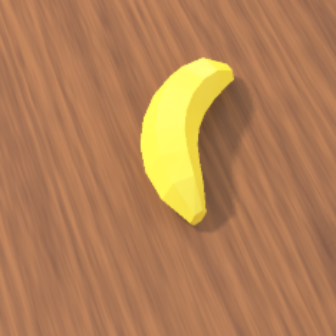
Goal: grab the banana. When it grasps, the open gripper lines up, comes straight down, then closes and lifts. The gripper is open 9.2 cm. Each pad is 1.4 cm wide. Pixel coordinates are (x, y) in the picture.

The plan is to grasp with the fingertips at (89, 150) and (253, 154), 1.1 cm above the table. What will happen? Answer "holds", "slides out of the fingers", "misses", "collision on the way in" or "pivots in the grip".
holds
